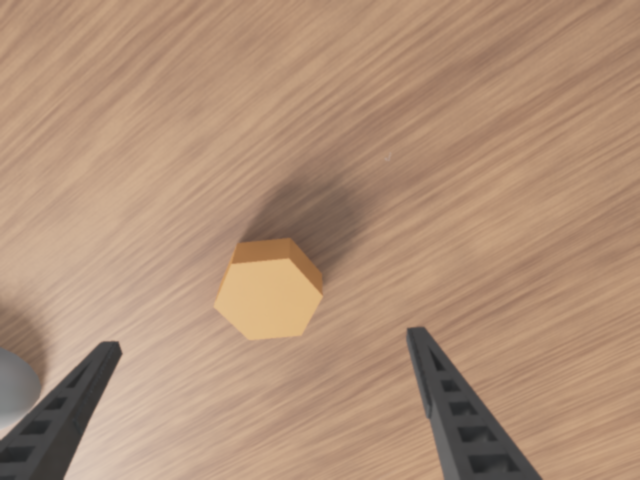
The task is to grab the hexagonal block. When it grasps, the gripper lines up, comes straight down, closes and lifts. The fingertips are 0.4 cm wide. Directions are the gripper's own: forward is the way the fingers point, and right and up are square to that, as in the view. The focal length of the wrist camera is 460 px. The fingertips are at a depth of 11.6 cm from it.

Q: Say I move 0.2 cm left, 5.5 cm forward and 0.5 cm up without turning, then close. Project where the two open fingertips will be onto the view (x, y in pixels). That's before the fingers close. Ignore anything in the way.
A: [167, 226] and [372, 217]

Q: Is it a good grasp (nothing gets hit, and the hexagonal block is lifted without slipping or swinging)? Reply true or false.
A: false

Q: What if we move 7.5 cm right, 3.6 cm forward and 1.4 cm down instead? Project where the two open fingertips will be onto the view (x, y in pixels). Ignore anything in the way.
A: [392, 292] and [607, 282]

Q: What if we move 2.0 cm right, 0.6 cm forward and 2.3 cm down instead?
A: [217, 389] and [467, 377]

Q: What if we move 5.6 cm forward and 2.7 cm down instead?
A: [190, 298] and [376, 290]
